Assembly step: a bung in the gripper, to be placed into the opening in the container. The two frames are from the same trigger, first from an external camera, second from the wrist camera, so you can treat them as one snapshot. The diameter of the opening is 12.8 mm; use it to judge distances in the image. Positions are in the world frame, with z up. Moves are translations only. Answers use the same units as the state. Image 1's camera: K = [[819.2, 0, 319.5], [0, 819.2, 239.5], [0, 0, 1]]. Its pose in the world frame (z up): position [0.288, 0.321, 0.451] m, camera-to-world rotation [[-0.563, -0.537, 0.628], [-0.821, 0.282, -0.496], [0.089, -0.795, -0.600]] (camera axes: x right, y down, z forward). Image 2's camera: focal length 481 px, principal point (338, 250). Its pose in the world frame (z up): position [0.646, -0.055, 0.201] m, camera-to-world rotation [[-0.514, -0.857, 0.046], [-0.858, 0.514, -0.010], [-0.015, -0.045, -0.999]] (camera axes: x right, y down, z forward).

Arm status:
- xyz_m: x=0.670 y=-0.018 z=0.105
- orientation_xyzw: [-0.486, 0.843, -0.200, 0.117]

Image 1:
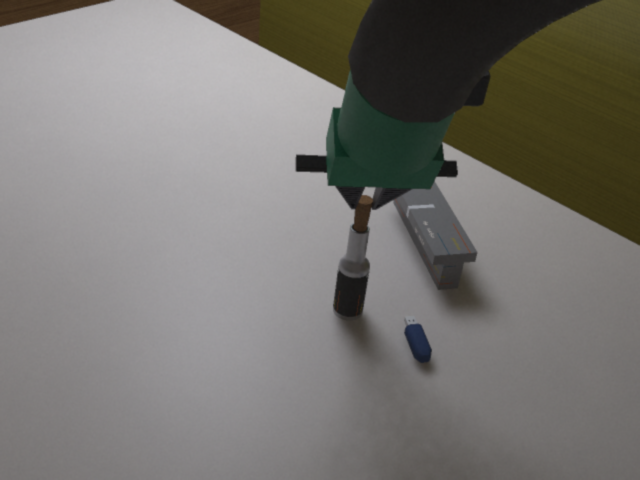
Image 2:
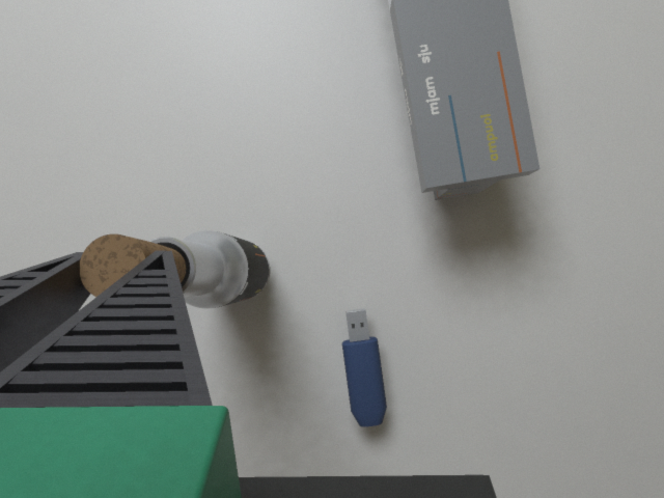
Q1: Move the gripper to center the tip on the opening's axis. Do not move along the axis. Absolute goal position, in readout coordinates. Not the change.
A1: x=0.670 y=-0.018 z=0.105
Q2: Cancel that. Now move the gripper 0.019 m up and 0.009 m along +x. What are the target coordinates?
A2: x=0.679 y=-0.018 z=0.124
